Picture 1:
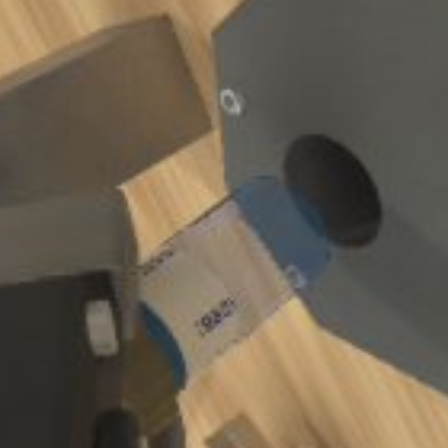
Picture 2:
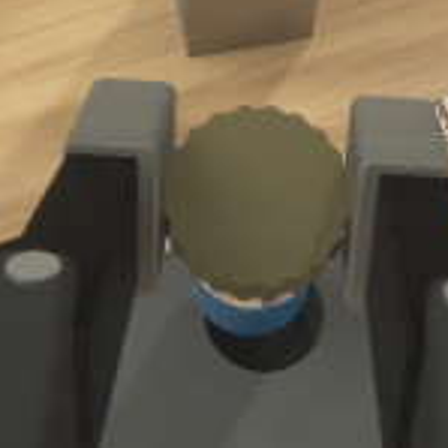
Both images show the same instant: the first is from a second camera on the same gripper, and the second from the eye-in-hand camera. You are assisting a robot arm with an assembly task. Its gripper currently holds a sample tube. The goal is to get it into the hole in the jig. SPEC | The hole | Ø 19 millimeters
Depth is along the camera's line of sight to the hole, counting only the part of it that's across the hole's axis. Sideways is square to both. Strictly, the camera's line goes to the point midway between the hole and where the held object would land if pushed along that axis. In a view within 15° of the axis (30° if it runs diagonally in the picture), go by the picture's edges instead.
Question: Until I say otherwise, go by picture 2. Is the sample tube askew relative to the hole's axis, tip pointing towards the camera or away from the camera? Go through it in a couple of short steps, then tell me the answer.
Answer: If it were straight, the sample tube would be seen about 18° from end-on
It's seen about 13° from end-on
Its rear end leans 18 - 13 = 5° towards the camera, so its tip points away from the camera
So: Away
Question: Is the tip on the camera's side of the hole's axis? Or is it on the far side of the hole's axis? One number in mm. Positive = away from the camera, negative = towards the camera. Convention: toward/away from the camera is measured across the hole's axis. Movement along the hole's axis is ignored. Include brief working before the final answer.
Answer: Picture 2: tip at (250, 280), hole at (264, 313)
Picture 1: tip at (285, 225), hole at (331, 192)
Let g be the gap along the axis, d the offset away from picture 2's camera, and s the offset to the right in picture 2
s ≈ -2.6 mm
In picture 2 it looks 4.7 mm out along the axis: 0.29 g + 0.96 d + 0.03 s = 4.7
In picture 1 it looks 8.2 mm out along the axis: 0.78 g + 0.47 d - 0.4 s = 8.2
Solving: g = 7.6 mm, d = 2.7 mm
So: 2.7
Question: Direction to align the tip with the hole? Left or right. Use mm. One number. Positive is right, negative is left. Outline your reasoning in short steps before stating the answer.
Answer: Tip at (250, 280), hole at (264, 313)
Gap along the axis ≈ 7.5 mm
Pushed straight in, it lands at (249, 295)
Its miss has a component of 16.6 px left
Scale that way ≈ 6.35 px/mm
Offset = 16.6 / 6.35 = 2.6 mm
So: 2.6
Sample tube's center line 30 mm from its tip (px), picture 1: (146, 336)
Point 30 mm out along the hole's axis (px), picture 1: (184, 293)
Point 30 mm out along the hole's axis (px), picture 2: (272, 249)
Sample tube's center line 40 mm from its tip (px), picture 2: (256, 202)
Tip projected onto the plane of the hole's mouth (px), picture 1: (318, 202)
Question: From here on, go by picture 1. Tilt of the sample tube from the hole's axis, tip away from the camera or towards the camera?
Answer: Away
